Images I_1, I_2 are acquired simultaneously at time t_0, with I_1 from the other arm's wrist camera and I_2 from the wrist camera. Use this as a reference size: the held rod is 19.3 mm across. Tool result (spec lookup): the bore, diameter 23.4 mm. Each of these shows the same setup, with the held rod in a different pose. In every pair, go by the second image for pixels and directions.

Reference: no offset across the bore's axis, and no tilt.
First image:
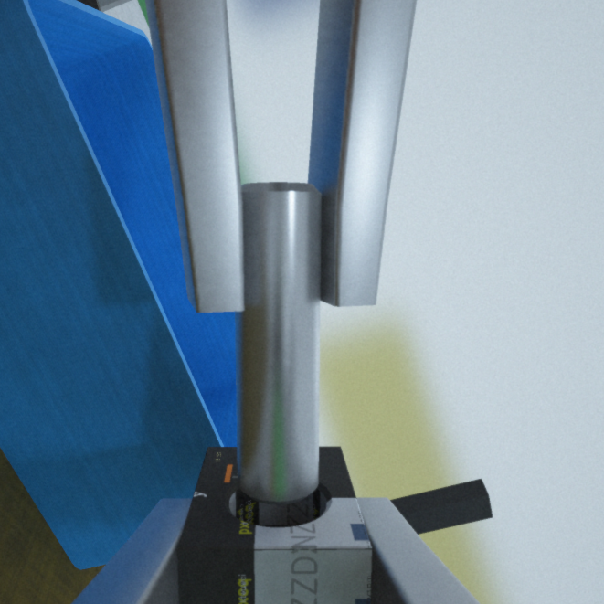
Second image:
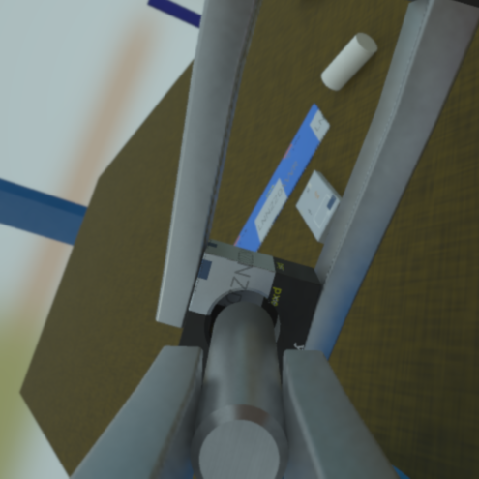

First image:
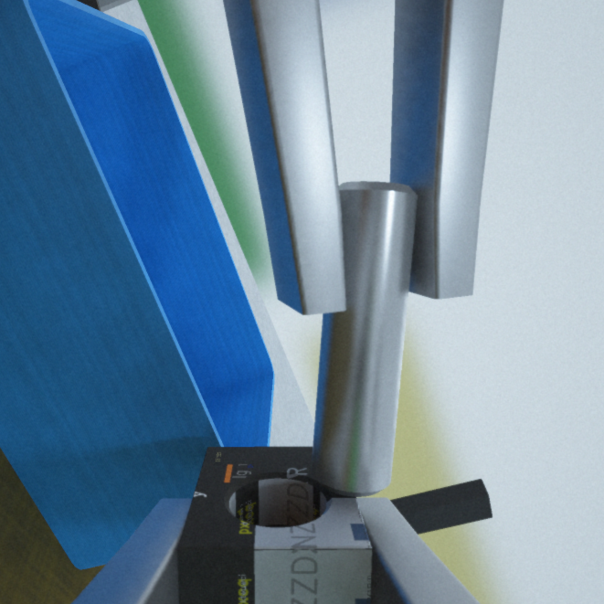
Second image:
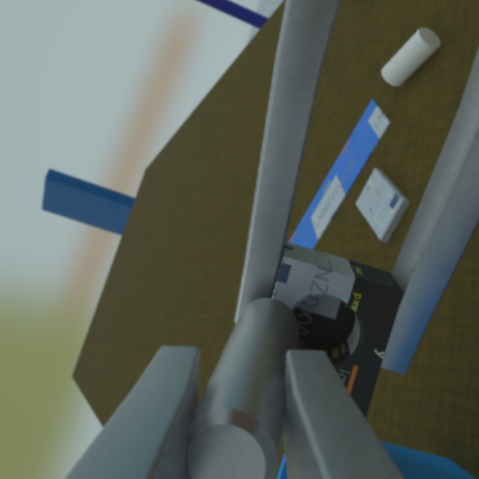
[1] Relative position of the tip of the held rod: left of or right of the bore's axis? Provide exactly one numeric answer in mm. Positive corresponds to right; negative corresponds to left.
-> -17.5
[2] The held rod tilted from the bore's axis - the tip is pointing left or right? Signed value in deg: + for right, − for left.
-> 4
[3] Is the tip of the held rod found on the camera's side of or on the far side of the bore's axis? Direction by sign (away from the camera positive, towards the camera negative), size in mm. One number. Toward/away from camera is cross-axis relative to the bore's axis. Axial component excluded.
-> -2.9
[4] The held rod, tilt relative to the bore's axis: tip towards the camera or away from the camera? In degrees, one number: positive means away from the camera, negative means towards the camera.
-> -1
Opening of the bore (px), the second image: (323, 331)
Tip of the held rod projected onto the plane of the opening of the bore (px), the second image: (269, 323)
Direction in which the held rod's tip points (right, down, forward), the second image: [0.13, -0.02, 0.99]
